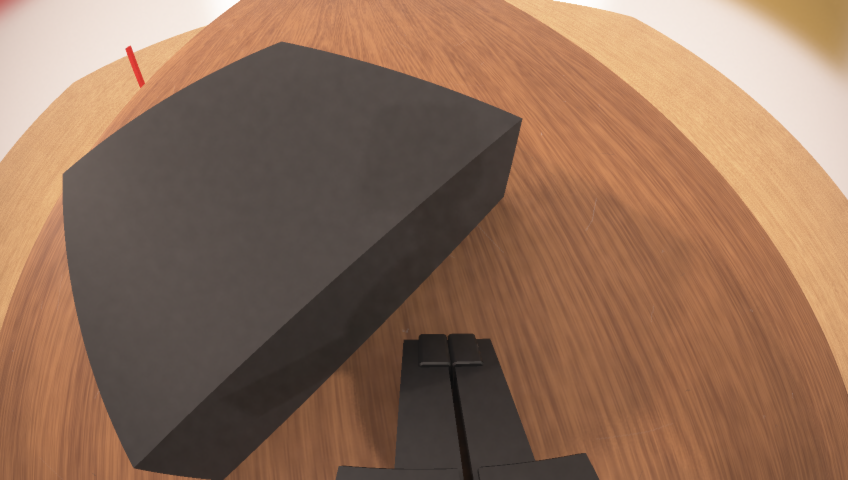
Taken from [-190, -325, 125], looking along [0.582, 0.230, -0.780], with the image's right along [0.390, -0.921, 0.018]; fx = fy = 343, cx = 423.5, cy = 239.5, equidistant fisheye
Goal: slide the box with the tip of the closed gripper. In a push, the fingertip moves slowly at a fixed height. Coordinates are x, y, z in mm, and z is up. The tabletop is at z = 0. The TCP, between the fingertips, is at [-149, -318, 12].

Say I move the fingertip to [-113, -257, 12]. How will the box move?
It slides, and turns counterclockwise by about 5° (seen from above).

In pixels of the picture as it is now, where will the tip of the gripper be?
[346, 226]

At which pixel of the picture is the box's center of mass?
[240, 175]
